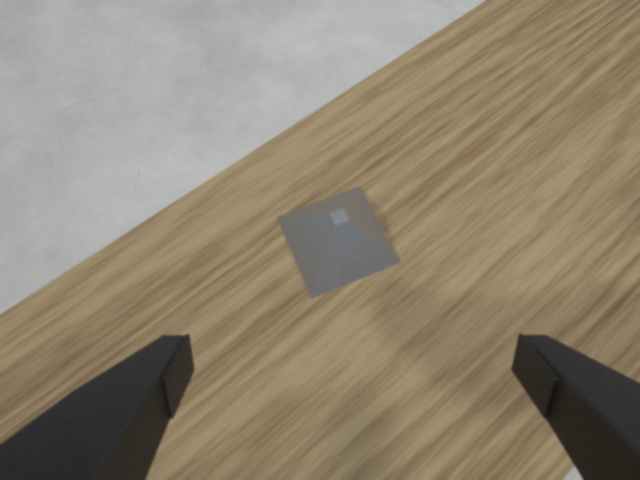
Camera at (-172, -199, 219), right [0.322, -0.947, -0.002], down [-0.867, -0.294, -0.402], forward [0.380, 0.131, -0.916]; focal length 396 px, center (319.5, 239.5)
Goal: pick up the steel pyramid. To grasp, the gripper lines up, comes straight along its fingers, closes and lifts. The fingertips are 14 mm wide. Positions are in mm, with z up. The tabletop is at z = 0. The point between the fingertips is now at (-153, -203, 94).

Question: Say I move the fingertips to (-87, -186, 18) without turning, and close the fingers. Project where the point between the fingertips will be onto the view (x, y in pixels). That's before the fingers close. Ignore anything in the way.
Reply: (348, 245)

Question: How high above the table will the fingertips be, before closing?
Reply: 18 mm

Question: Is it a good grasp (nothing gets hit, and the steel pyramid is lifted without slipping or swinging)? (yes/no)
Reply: no
